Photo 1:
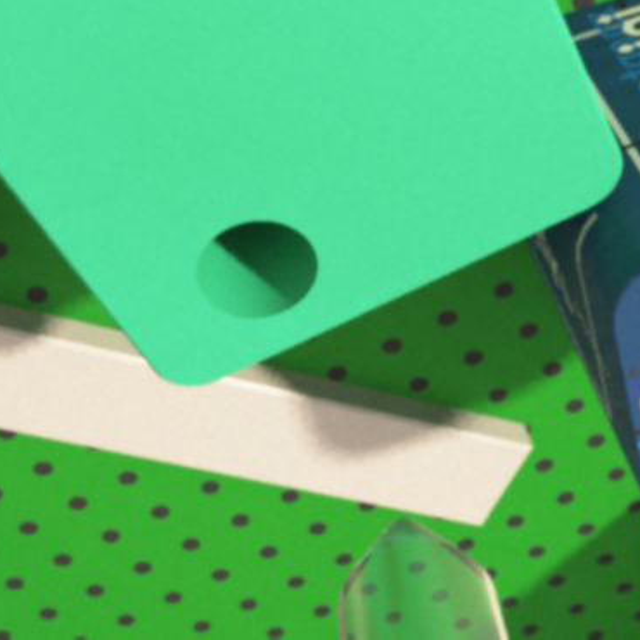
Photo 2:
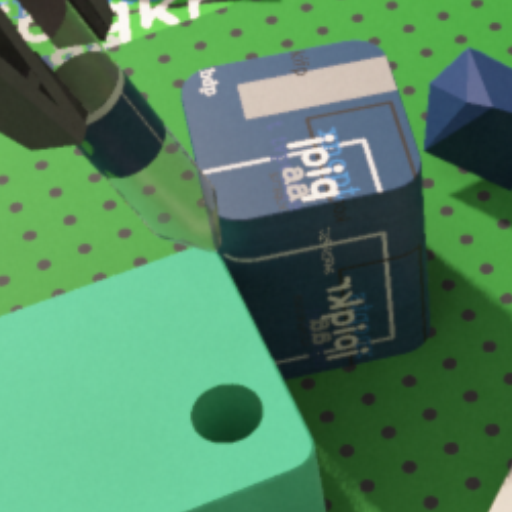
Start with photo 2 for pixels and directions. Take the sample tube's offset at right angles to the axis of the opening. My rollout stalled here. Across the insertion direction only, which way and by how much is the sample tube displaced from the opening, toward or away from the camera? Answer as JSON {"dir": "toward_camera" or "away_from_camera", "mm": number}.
{"dir": "away_from_camera", "mm": 9}
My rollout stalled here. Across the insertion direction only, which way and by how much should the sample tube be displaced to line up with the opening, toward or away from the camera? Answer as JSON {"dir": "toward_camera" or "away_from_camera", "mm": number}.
{"dir": "toward_camera", "mm": 9}
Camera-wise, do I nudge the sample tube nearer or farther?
nearer
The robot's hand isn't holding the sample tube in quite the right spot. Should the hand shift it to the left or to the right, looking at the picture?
It should shift it to the left.
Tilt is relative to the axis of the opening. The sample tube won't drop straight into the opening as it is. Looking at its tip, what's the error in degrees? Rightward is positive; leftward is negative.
+18.5°
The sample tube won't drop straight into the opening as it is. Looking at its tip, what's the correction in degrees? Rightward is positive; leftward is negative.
-18.5°
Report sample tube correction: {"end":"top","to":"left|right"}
{"end":"top","to":"right"}
